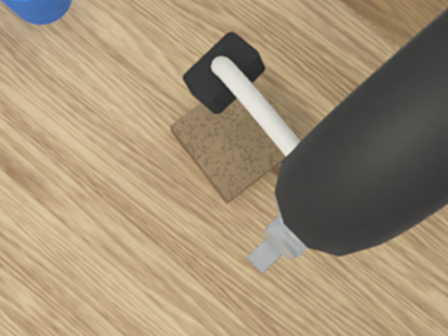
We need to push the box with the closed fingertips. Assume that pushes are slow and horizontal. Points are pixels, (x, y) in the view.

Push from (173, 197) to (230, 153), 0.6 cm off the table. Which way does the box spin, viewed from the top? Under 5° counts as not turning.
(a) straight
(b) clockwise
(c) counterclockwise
c
